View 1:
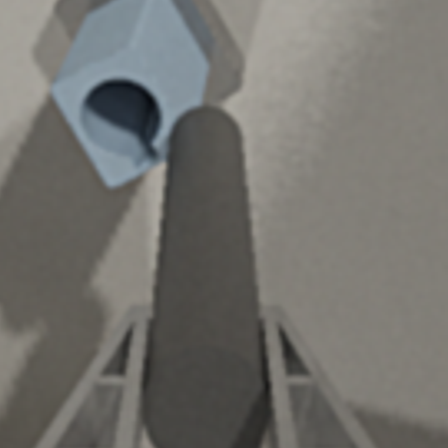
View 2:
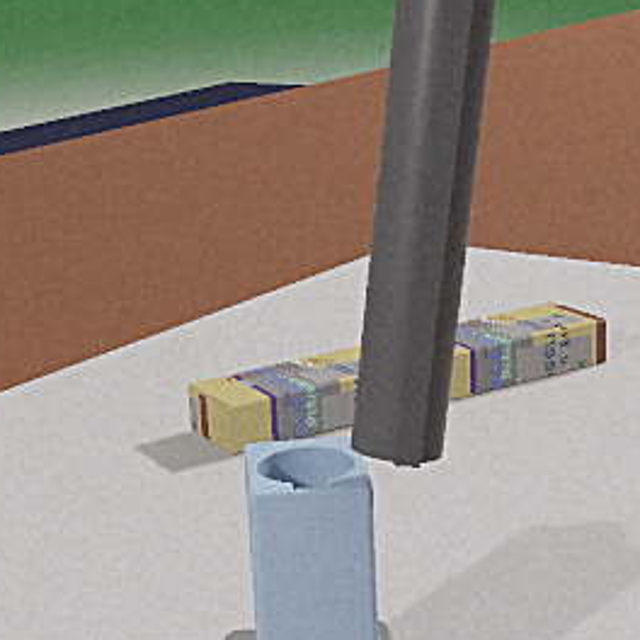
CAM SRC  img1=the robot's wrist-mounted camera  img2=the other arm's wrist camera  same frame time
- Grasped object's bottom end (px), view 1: (205, 143)
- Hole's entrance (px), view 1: (120, 117)
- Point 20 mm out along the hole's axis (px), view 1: (104, 164)
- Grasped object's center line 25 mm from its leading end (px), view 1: (205, 186)
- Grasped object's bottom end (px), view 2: (396, 450)
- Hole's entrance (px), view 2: (305, 464)
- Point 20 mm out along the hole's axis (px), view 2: (298, 353)
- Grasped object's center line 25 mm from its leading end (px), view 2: (412, 300)
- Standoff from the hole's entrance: 5.4 mm
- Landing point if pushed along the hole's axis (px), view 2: (397, 480)
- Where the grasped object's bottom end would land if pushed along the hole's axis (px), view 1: (208, 130)
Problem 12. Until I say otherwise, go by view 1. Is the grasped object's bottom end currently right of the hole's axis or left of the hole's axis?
Right
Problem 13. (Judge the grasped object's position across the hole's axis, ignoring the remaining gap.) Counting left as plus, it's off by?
-17.8 mm
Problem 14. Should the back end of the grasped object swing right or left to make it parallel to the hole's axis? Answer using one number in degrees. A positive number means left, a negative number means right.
2
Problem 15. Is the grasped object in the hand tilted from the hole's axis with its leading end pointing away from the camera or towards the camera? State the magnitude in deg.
10° away
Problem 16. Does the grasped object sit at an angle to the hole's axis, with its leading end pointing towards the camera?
No
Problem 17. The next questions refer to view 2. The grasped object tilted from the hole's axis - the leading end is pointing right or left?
Left
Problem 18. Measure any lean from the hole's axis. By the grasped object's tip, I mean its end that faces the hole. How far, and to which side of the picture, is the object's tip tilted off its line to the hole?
8° to the left
